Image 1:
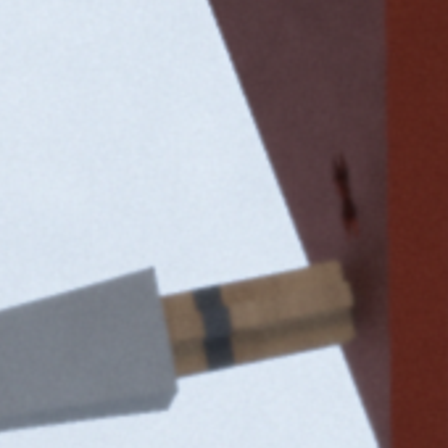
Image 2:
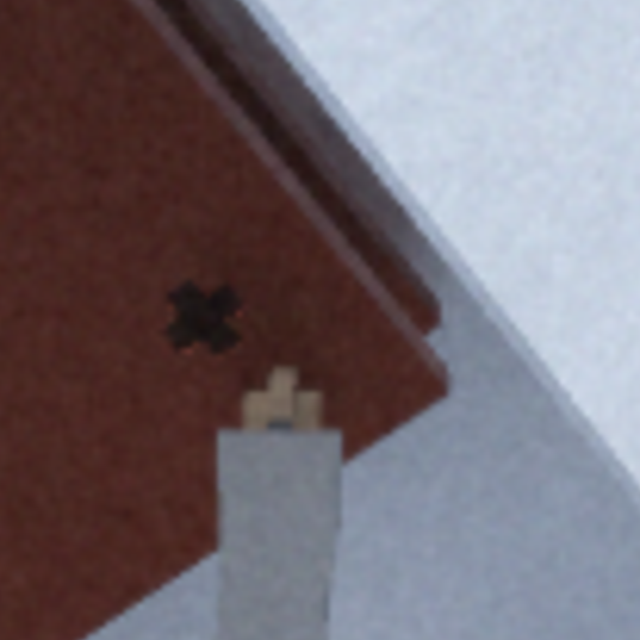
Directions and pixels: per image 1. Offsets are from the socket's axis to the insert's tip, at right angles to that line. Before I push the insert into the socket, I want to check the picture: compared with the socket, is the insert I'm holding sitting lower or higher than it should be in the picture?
lower

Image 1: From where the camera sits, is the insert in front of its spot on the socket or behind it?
behind
